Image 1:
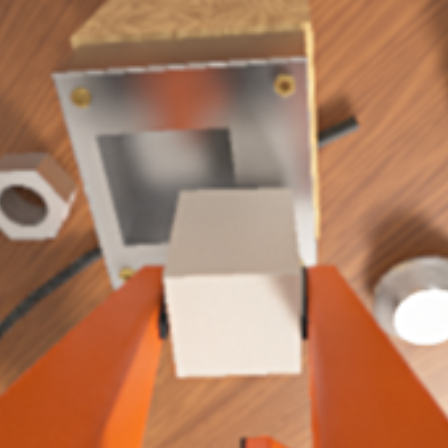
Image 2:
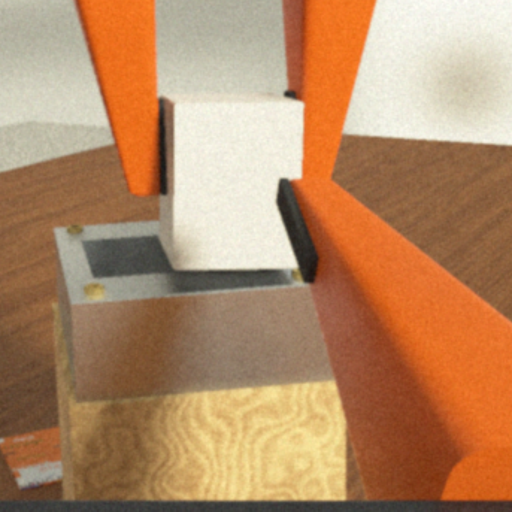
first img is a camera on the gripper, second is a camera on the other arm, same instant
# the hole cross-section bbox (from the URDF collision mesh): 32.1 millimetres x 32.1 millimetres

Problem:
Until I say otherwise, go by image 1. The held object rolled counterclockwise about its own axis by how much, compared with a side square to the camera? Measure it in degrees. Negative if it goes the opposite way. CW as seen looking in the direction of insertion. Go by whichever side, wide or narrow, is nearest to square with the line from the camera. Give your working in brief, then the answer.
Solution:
Across its leading end, its midline runs from (185, 237) to (291, 234)
Square to the camera, that would run from (185, 234) to (291, 237)
So it's rolled about 4° counterclockwise
Answer: 4
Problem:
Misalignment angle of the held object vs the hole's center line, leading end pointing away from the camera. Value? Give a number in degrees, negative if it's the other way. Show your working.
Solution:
Leading end at (238, 236)
30 mm back along its center line: (236, 308)
If it were straight, that would be at (230, 312)
The difference has a component of 4.3 px towards the camera
At about 3.51 px/mm, that's 4.3 / 3.51 = 1.2 mm
Its back end leans asin(1.2 / 30) = 2° that way, so its leading end points away from the camera
Answer: 2
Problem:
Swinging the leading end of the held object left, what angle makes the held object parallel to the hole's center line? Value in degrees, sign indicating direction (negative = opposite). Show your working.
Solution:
Leading end at (238, 236)
30 mm back along its center line: (236, 308)
If it were straight, that would be at (230, 312)
The difference has a component of 4.6 px right
At about 4.59 px/mm, that's 4.6 / 4.59 = 1.0 mm
Its back end leans asin(1.0 / 30) = 2° that way, so its leading end points left
Answer: -2
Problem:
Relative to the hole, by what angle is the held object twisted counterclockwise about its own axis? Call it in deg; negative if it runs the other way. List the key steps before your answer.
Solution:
Across its leading end, its midline runs from (185, 237) to (291, 234)
Matched to the hole, that would run from (186, 240) to (291, 231)
So it's rolled about 4° clockwise
Answer: -4
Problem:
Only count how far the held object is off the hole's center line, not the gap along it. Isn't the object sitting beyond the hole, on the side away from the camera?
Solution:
Yes
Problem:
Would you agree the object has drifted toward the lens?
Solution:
No
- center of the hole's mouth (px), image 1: (173, 190)
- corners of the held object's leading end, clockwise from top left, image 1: (180, 190), (291, 187), (291, 277), (190, 280)
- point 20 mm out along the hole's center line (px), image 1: (160, 234)
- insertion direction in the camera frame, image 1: [0.00, -0.57, 0.82]
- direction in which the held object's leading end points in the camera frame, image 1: [-0.05, -0.54, 0.84]
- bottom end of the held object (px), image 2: (224, 253)
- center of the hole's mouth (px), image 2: (150, 253)
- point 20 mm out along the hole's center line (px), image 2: (147, 174)
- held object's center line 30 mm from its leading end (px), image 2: (226, 125)
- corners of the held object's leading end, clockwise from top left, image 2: (159, 240), (268, 238), (298, 268), (173, 270)
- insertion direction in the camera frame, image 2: [0.05, 0.98, 0.18]
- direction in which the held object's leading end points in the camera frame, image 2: [0.01, 0.99, 0.15]
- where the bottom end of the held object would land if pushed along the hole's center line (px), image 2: (224, 264)
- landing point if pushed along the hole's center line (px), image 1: (239, 230)
